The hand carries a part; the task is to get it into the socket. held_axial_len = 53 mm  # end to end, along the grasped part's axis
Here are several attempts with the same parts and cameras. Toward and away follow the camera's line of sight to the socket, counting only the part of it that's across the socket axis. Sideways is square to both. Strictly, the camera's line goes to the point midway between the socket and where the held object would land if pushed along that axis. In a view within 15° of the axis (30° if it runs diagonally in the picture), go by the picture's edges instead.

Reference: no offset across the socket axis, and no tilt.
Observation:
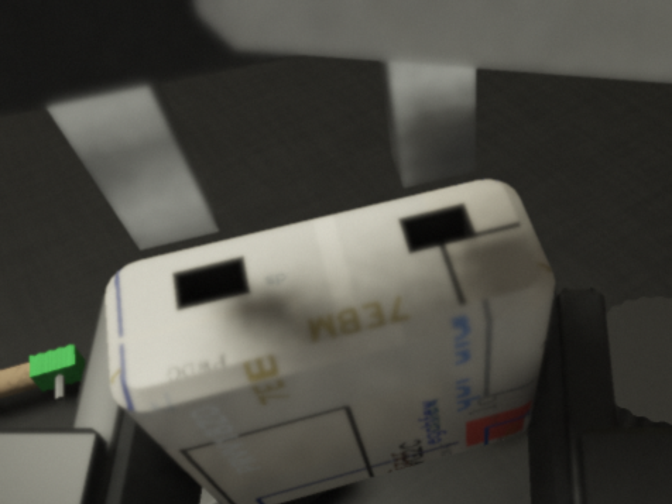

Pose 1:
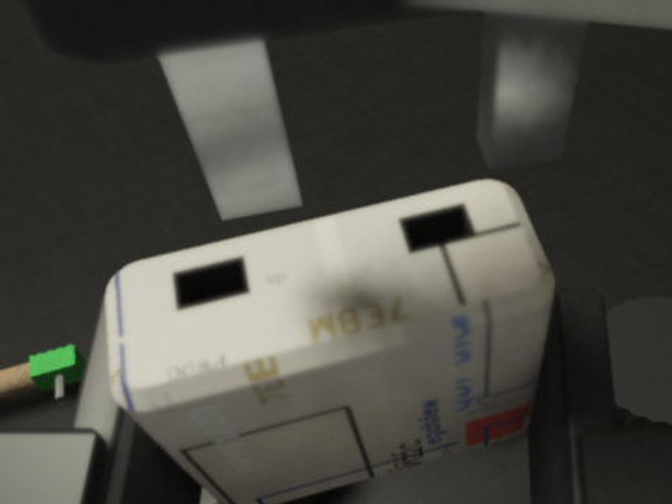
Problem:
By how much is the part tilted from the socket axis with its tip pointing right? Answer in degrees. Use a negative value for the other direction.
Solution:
-2
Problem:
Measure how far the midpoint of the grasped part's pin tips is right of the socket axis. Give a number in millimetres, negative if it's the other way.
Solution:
7.3
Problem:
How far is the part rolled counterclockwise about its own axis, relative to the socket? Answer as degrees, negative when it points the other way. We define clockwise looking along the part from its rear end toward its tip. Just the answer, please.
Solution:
-2
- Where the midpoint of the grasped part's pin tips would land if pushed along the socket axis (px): x=402, y=247
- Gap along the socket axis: 9.9 mm

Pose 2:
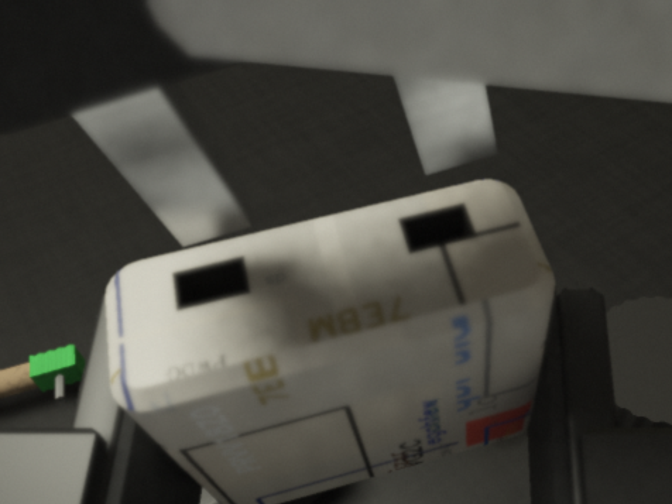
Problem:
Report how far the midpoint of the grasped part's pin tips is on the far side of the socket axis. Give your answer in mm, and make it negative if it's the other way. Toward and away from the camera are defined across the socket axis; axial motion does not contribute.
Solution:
1.2
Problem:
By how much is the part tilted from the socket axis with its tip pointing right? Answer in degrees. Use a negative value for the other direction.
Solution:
9
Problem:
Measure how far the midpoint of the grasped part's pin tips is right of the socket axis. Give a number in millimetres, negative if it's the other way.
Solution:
2.5
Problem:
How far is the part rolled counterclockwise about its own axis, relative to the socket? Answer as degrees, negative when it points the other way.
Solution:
-4
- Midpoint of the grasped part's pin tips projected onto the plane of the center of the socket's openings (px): x=349, y=238
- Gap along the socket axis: 7.3 mm

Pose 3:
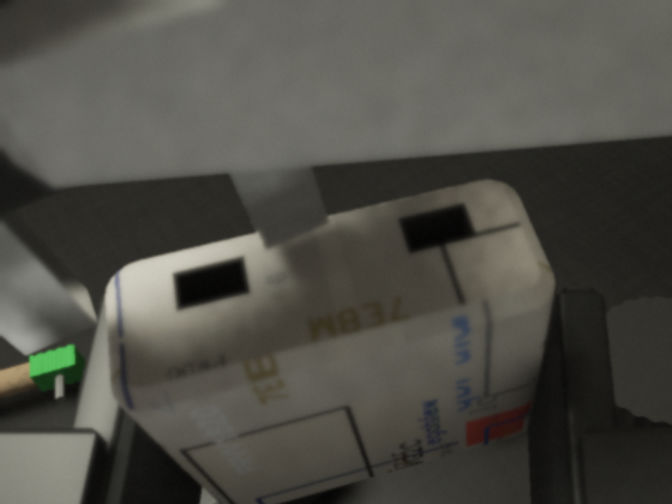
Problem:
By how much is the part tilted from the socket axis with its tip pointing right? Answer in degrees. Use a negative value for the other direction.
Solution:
2
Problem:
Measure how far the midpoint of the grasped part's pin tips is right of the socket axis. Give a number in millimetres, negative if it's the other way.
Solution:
-12.9
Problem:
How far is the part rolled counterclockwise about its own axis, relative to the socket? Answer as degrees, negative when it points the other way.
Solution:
12
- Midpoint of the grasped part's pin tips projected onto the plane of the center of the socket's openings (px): x=187, y=286
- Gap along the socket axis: 2.1 mm

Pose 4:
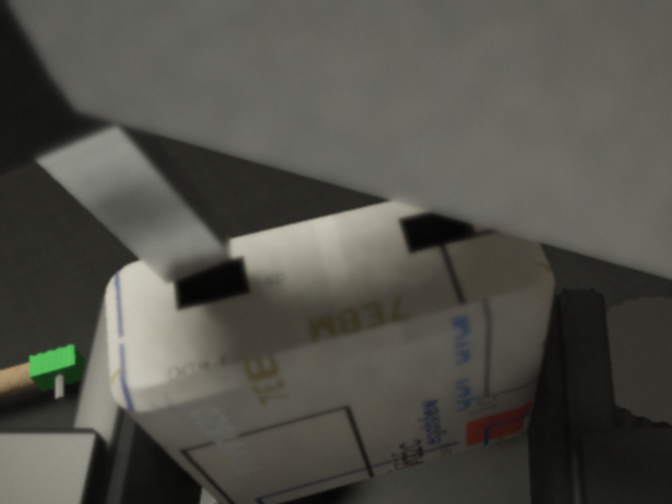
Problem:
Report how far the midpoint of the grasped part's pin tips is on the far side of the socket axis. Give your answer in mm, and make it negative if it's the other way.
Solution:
0.0
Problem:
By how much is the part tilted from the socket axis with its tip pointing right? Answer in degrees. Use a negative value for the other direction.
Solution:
13
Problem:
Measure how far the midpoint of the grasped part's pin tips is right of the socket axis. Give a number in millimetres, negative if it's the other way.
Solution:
0.0
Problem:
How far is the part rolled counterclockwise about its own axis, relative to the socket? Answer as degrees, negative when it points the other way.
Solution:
-1
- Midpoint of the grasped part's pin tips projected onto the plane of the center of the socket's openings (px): x=326, y=254
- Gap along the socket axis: 6.2 mm

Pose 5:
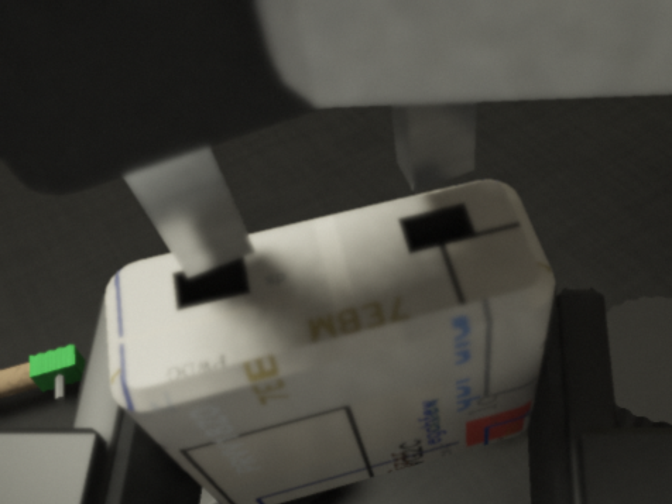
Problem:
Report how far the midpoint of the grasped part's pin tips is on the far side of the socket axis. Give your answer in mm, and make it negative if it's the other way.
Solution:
3.0
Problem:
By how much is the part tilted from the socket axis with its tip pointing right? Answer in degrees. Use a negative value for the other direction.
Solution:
0
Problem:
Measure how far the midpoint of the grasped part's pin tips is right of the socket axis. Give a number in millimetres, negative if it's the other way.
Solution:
1.5
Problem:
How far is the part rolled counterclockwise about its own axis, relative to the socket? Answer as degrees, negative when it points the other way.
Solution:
9
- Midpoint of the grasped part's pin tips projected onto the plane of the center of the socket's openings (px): x=334, y=227
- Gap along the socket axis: 2.7 mm

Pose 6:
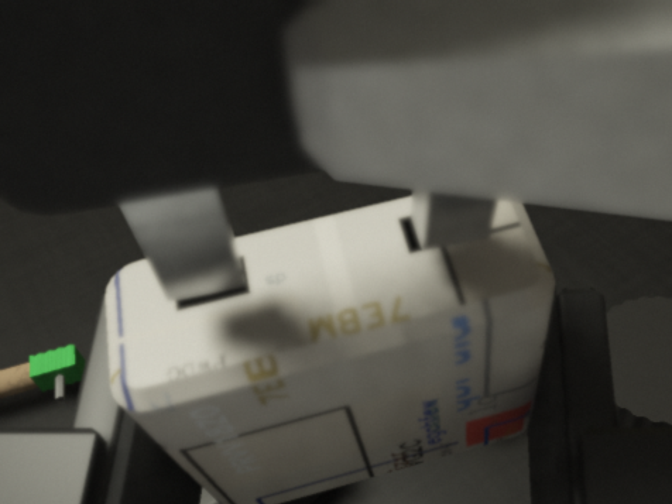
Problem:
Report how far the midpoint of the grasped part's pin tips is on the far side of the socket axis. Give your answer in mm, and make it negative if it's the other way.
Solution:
-2.9
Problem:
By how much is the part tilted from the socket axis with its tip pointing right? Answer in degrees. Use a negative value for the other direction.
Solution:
-6
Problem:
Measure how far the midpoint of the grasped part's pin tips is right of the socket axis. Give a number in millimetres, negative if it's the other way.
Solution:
0.5
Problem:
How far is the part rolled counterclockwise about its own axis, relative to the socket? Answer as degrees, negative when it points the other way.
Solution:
1
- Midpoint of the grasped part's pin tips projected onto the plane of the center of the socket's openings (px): x=338, y=277
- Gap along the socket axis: 3.8 mm

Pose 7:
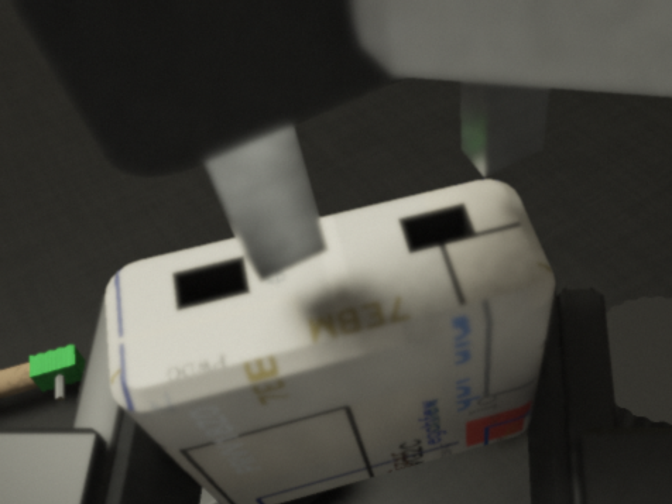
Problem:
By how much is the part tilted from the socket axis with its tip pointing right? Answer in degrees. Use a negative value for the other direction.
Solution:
0
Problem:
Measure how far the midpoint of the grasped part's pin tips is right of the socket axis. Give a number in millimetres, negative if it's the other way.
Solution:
7.5
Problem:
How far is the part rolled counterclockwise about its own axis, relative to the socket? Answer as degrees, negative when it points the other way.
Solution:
15
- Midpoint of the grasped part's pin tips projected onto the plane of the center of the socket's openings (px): x=403, y=239
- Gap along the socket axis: 5.6 mm
